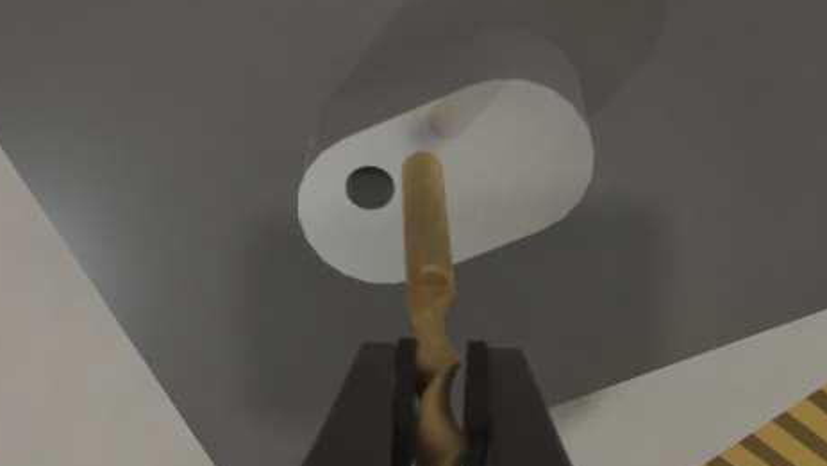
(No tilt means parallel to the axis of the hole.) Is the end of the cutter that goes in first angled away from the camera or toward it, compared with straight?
away

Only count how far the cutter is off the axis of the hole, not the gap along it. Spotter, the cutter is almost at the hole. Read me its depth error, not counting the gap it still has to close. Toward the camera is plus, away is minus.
+6.8 mm

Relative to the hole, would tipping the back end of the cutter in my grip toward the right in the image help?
No

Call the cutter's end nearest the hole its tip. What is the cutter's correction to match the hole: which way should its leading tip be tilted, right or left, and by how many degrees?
Right, 3 degrees

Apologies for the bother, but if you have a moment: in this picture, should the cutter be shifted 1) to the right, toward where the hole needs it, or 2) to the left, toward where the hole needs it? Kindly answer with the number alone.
2

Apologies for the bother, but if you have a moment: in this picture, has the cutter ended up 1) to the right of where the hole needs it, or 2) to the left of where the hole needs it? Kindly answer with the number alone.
1

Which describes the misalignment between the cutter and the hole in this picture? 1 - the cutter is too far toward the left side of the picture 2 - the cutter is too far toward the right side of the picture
2
